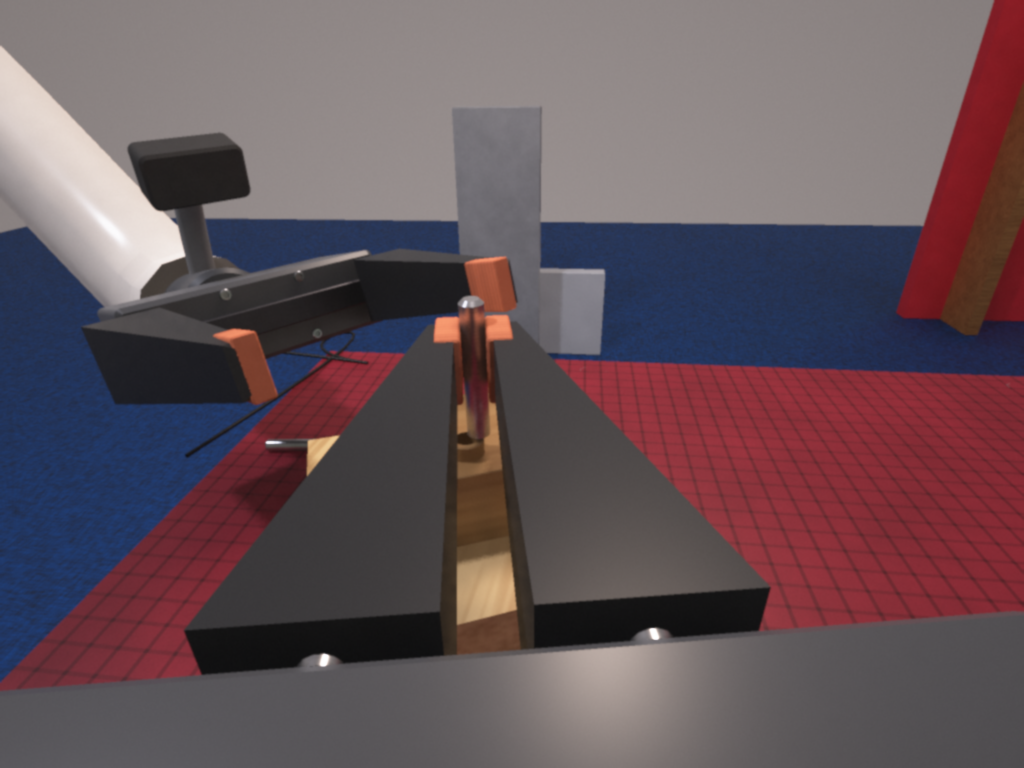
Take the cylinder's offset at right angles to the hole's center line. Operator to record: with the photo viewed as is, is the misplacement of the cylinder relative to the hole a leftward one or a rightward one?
Rightward
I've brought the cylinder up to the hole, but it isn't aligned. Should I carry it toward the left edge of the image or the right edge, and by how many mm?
The left edge, 4.0 mm
